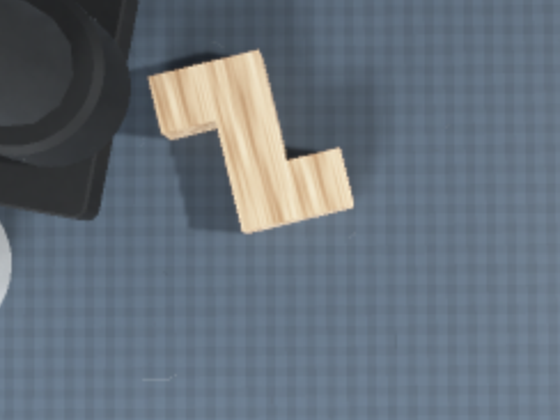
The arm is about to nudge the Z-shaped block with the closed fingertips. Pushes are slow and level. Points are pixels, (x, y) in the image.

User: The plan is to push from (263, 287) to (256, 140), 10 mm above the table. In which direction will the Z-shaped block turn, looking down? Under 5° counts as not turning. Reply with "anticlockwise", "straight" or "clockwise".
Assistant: straight
